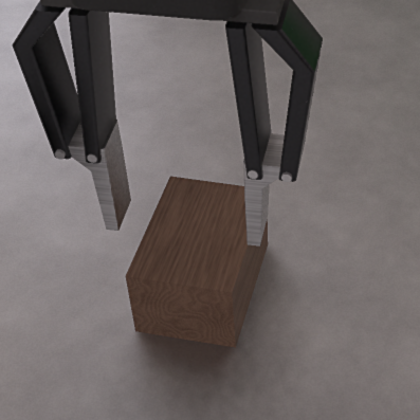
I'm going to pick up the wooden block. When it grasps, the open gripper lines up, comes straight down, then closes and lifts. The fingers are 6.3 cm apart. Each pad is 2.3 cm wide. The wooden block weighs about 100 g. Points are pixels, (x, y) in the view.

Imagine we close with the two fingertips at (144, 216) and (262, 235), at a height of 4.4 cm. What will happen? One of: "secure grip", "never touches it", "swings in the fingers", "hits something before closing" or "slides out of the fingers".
never touches it
